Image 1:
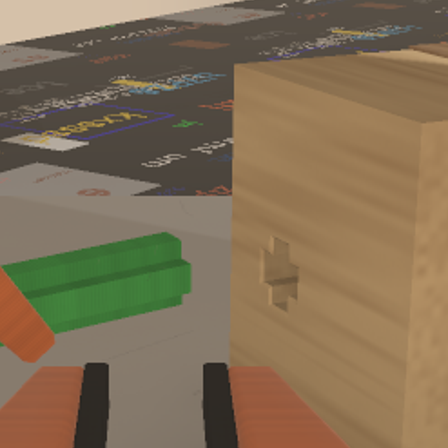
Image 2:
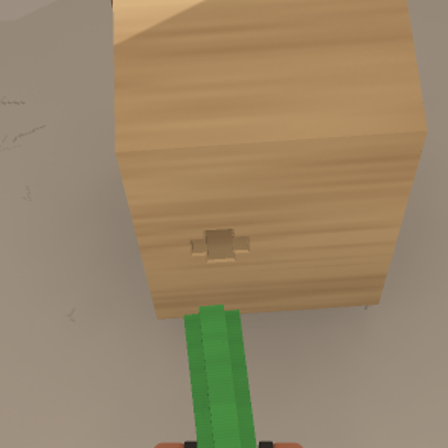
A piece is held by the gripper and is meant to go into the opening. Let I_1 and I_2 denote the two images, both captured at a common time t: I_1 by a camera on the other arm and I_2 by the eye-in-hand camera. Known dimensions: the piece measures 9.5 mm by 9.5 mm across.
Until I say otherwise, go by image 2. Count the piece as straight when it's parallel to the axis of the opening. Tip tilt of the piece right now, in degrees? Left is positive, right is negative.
+3°
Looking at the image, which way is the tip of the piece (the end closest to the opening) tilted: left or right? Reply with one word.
left
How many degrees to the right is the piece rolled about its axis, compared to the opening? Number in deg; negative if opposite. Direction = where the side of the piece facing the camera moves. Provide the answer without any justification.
2
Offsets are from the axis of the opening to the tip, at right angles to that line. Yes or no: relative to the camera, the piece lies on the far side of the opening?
No
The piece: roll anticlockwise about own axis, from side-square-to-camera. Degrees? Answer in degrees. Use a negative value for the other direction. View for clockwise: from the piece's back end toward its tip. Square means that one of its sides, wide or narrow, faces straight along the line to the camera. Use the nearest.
-2
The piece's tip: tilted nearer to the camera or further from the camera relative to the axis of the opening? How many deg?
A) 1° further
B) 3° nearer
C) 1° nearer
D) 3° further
B
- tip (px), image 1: [174, 268]
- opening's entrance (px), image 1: [278, 275]
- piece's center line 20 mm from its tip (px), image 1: [43, 296]
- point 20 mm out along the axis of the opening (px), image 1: [151, 294]
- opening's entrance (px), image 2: [219, 246]
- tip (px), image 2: [211, 317]
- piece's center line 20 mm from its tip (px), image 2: [224, 428]
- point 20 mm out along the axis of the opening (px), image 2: [225, 347]
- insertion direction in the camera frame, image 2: [-0.06, -0.94, 0.32]
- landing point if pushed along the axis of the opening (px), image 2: [207, 239]
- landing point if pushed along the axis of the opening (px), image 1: [271, 254]
